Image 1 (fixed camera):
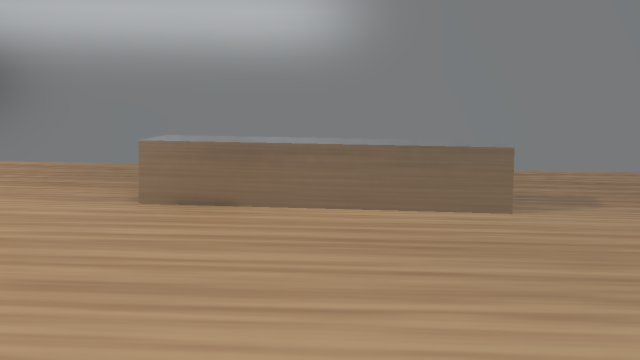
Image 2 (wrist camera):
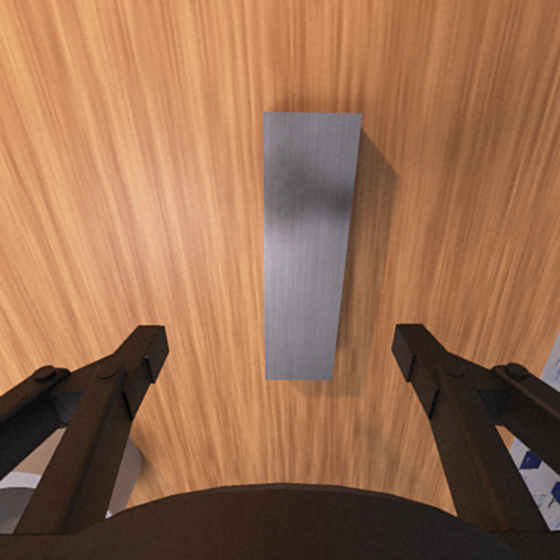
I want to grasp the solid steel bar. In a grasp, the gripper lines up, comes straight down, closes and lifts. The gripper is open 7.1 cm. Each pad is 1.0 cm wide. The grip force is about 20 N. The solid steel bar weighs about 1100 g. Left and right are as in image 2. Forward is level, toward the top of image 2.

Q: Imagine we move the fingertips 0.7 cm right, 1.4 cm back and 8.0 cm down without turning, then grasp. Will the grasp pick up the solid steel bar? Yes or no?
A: Yes

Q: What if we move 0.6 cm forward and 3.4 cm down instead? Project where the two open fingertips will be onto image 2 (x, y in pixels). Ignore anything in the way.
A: (191, 273) and (369, 272)

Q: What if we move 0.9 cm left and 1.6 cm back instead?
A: (148, 377) and (358, 376)

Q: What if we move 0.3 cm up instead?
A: (164, 343) and (395, 342)

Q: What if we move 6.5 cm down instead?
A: (207, 256) and (352, 256)

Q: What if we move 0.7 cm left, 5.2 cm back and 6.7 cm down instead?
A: (204, 339) and (329, 338)

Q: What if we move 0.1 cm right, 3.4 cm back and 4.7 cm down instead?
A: (209, 335) and (355, 334)

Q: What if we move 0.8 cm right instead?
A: (193, 338) and (418, 337)
